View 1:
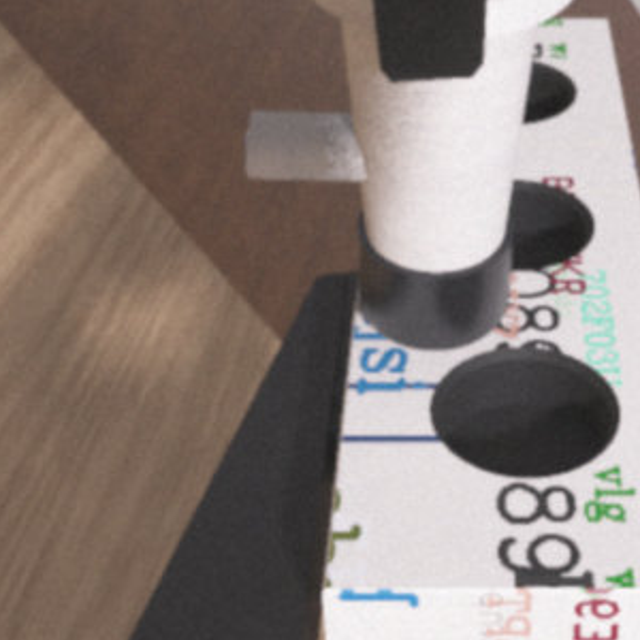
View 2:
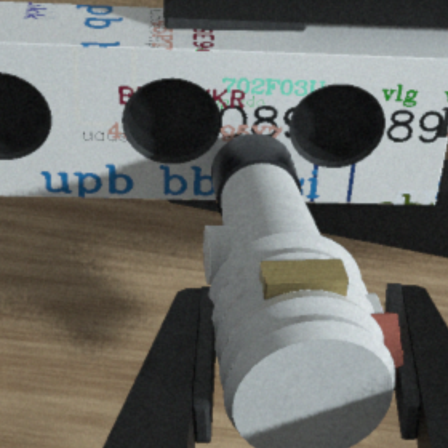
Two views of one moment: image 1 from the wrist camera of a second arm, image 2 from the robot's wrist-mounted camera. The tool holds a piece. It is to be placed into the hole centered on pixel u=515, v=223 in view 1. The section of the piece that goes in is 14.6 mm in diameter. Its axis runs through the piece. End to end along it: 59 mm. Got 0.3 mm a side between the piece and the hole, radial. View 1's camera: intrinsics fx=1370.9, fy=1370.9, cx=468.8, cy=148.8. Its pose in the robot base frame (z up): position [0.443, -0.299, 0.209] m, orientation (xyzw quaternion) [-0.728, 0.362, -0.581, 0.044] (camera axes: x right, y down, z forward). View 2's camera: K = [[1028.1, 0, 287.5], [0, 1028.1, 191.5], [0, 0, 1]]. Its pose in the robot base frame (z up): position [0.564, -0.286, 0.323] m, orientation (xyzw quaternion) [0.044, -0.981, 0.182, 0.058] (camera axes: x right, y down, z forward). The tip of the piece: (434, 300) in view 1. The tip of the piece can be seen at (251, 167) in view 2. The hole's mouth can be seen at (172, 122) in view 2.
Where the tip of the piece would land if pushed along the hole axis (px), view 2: (251, 165)
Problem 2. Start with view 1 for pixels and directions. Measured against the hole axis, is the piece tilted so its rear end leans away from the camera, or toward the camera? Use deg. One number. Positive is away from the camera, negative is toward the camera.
-4.5
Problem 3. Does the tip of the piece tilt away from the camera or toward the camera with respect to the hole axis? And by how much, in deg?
Away, 4.5°
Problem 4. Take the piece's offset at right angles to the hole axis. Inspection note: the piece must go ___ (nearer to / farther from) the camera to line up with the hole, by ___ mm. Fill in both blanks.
Farther from, 14.1 mm
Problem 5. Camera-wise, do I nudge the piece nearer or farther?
farther
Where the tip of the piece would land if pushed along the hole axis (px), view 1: (434, 306)
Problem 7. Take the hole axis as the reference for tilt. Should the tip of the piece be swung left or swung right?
It should be swung right.
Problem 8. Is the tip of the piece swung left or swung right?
It's swung left.
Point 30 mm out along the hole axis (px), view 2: (170, 224)
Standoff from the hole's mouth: 0.7 mm
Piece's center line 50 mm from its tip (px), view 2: (301, 356)
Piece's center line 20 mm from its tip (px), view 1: (437, 133)
